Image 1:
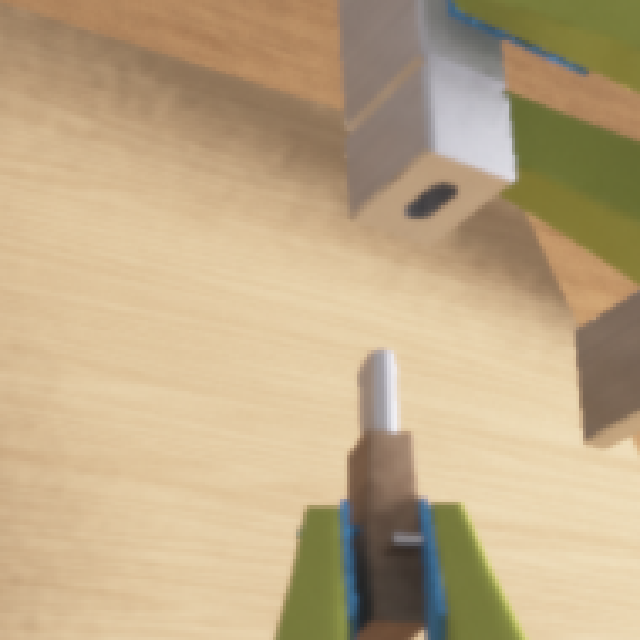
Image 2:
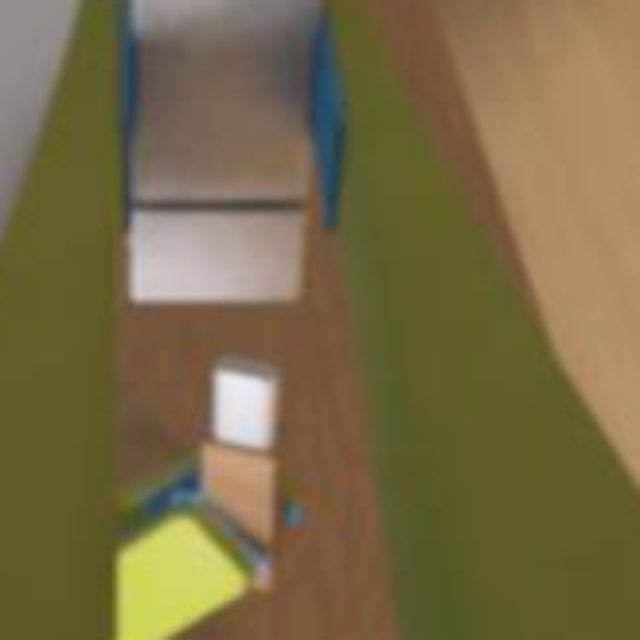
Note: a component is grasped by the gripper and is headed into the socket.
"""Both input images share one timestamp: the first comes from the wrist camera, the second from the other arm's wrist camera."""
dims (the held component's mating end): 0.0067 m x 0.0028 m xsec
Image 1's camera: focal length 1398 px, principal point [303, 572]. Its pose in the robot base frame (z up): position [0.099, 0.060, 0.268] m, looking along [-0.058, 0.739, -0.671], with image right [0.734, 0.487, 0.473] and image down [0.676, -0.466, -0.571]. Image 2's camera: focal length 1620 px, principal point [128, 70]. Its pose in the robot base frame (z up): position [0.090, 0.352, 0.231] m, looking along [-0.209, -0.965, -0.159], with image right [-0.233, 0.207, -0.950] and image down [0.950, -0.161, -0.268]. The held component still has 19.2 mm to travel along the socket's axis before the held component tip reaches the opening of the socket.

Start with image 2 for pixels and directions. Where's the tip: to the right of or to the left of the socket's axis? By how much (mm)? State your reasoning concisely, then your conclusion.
Tip at [247, 369], socket at [212, 262]
Gap along the axis ≈ 19.2 mm
Pushed straight in, it lands at [254, 225]
Its miss has a component of 40.7 px to the right
Scale that way ≈ 10.29 px/mm
Offset = 40.7 / 10.29 = 4.0 mm
Answer: right, 4.0 mm
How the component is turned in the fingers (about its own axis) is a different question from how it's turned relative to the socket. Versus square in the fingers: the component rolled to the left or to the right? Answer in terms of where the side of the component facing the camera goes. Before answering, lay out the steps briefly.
Across its tip, its midline runs from [216, 362] to [278, 375]
Square in the fingers, that would run from [219, 357] to [275, 381]
So it's rolled about 14° to the right
Answer: right
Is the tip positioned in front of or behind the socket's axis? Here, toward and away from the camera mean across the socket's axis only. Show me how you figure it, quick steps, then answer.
Image 2: tip at [247, 369], socket at [212, 262]
Image 1: tip at [375, 362], socket at [430, 201]
Let g be the gap along the axis, d the offset away from image 2's camera, and s the offset to the right in image 2
s ≈ 4.0 mm
In image 2 it looks 11.1 mm out along the axis: 0.77 g - 0.64 d + 0.01 s = 11.1
In image 1 it looks -7.1 mm across the axis (right is positive): -0.83 d - 0.56 s = -7.1
Solving: g = 19.2 mm, d = 5.9 mm
Answer: behind
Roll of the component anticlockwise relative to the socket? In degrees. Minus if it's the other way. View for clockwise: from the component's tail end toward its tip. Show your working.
Across its tip, its midline runs from [216, 362] to [278, 375]
Matched to the socket, that would run from [215, 369] to [278, 368]
So it's rolled about 18° anticlockwise
Answer: 18
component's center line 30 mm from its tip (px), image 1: [387, 632]
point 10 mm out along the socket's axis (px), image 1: [436, 281]
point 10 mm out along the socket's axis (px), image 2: [209, 340]
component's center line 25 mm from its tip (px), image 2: [240, 530]
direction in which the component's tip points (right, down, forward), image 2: [-0.01, -0.84, -0.55]
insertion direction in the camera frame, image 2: [0.00, -0.84, -0.54]
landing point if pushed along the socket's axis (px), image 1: [366, 207]
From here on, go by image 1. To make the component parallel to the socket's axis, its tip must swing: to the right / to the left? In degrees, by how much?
left, 1°
